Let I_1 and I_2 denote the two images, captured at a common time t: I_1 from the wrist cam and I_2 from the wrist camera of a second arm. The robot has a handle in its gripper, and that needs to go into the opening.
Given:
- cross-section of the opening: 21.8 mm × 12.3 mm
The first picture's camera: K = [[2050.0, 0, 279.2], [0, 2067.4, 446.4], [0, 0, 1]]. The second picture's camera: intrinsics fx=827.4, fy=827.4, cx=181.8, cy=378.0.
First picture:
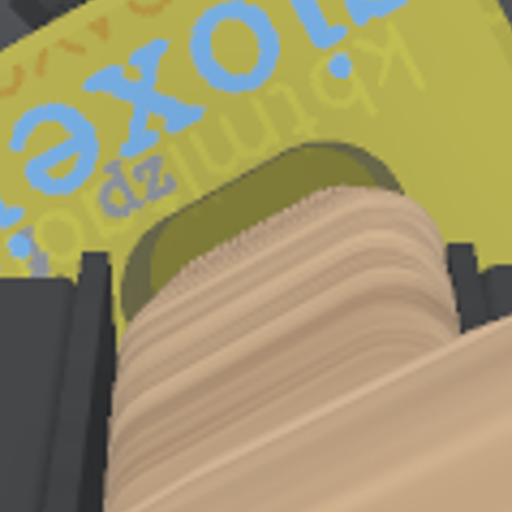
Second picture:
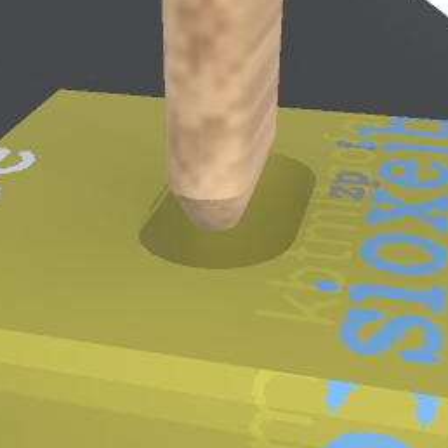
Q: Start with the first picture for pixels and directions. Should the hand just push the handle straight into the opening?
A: Yes. It's lined up and straight, so slide it straight in.
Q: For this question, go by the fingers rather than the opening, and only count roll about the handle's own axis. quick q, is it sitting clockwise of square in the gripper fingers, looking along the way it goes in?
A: no
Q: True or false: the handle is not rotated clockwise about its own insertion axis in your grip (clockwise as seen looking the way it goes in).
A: True
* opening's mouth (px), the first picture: [265, 261]
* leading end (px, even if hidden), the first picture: [277, 261]
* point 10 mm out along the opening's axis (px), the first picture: [265, 267]
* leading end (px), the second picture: [224, 203]
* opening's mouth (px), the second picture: [231, 202]
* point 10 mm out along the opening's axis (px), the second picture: [233, 77]
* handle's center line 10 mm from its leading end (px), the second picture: [225, 78]
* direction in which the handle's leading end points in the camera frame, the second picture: [0.02, 0.79, 0.61]
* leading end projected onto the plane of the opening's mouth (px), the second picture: [224, 205]
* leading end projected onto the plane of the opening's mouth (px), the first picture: [277, 261]
